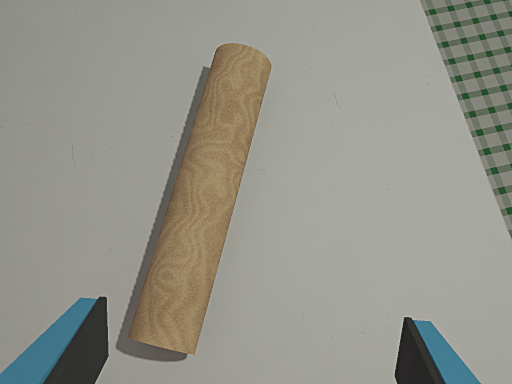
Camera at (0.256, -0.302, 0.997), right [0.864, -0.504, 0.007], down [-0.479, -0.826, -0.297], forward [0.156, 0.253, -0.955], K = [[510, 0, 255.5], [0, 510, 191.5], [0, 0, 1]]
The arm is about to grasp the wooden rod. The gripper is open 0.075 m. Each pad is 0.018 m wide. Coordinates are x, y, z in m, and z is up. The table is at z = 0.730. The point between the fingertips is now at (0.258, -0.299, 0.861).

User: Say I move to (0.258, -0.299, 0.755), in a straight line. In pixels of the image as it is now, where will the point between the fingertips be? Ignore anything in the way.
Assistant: (252, 342)

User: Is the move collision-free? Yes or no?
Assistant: No

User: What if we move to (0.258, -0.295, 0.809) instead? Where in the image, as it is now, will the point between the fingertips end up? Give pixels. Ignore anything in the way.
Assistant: (247, 327)

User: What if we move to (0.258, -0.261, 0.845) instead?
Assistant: (190, 225)

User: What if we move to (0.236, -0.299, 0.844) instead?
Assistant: (186, 377)

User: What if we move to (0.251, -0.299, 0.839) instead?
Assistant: (234, 349)
